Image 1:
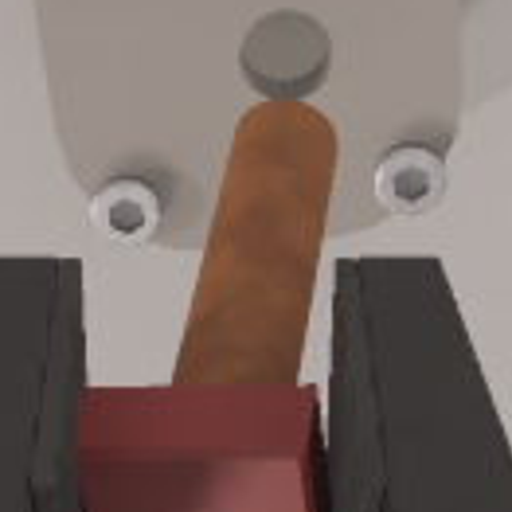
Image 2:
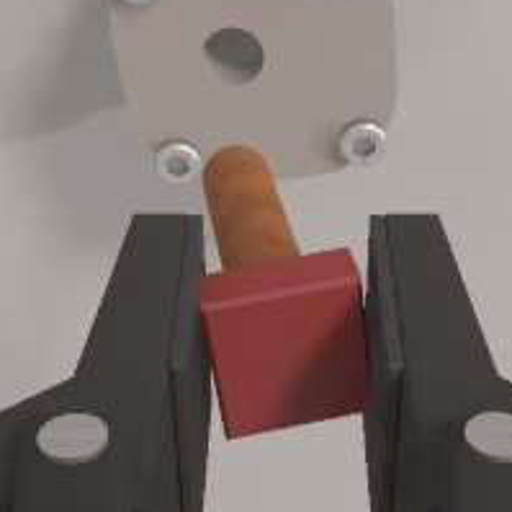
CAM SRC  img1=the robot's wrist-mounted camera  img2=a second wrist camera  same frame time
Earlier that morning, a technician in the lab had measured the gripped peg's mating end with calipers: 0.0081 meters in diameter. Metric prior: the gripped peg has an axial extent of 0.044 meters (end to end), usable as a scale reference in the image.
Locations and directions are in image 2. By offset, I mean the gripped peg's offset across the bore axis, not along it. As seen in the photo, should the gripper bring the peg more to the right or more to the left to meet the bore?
It should bring it more to the left.
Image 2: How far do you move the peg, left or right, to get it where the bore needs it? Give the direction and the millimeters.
1 mm left
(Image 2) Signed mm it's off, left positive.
-1 mm
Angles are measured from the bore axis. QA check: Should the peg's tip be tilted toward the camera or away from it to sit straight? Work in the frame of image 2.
The tip should be tilted 12° toward the camera.
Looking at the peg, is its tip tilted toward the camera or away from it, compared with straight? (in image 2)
away
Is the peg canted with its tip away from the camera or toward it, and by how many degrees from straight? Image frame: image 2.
Tip away from the camera, 12°
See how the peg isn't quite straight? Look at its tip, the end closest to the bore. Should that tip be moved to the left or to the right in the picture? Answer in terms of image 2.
Right
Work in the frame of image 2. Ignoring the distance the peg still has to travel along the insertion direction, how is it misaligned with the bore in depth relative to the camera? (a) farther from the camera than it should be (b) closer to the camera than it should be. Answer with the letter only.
a
